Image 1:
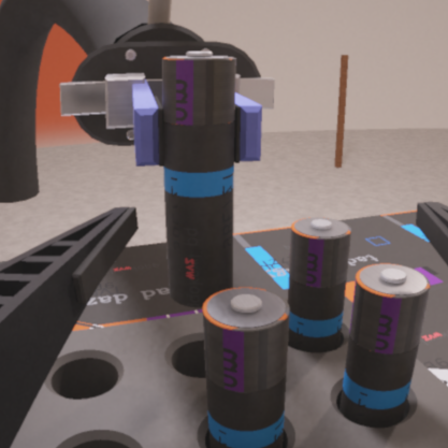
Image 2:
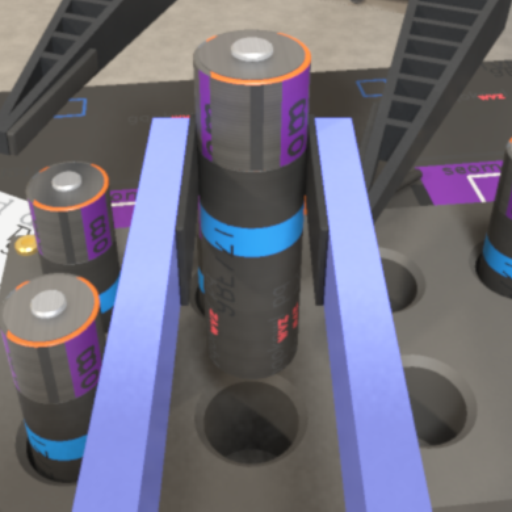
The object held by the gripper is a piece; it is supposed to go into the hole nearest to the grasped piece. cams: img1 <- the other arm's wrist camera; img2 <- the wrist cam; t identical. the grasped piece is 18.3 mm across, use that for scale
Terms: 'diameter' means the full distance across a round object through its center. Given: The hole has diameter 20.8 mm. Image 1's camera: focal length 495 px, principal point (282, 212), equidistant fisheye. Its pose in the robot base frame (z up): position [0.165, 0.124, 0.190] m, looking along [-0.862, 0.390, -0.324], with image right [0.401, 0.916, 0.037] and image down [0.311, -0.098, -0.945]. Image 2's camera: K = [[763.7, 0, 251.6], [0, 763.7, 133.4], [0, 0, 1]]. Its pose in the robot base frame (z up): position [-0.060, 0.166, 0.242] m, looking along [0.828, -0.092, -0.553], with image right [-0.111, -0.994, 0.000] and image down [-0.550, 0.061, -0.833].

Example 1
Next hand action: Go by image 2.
It's lined up and straight, so guide it straight in.
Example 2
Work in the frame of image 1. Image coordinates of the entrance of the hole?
(204, 353)
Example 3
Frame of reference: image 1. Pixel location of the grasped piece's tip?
(201, 292)
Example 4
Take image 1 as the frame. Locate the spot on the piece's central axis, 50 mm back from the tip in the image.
(198, 116)
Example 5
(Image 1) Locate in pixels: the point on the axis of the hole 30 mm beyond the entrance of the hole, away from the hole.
(200, 265)
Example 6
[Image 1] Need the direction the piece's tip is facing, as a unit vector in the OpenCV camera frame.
[-0.04, 0.94, 0.33]
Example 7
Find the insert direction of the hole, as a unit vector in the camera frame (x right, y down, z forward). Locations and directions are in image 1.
[-0.04, 0.95, 0.32]
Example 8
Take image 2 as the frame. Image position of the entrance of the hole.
(251, 415)
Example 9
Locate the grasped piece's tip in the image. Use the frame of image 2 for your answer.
(252, 343)
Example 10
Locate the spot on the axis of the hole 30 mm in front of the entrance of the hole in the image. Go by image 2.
(251, 317)
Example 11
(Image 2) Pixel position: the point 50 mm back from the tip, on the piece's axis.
(252, 134)
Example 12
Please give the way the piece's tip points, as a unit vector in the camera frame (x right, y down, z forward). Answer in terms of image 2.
[0.00, 0.84, 0.54]
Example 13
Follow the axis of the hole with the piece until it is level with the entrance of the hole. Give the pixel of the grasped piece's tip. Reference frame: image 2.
(252, 412)
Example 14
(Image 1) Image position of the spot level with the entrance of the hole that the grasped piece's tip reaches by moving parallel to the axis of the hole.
(204, 355)
